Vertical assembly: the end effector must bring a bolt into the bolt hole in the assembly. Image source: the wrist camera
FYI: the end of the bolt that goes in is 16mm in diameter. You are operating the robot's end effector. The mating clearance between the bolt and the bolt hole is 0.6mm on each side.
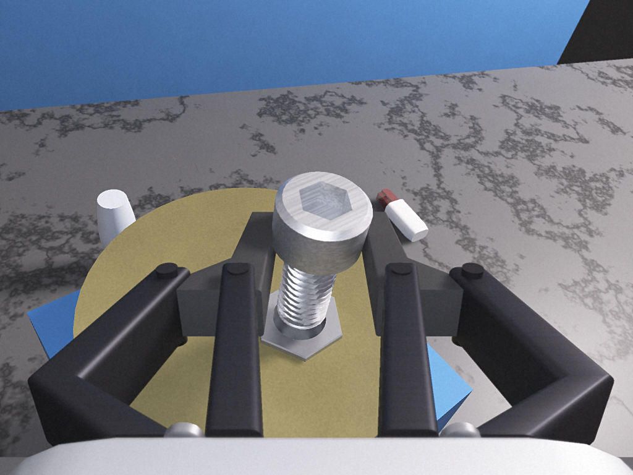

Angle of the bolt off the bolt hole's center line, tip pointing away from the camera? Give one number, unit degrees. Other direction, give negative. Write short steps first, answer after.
If it were straight, the bolt would be seen about 36° from end-on
It's seen about 36° from end-on
Its back end leans 36 - 36 = 0°
Final answer: 0
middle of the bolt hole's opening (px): [299, 316]
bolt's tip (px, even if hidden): [301, 309]
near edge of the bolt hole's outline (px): [294, 339]
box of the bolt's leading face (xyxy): [278, 290, 324, 328]
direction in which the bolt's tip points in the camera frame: [-0.15, 0.68, 0.72]
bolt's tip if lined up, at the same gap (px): [301, 307]
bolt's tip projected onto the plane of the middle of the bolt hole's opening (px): [299, 318]
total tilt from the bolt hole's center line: 0°
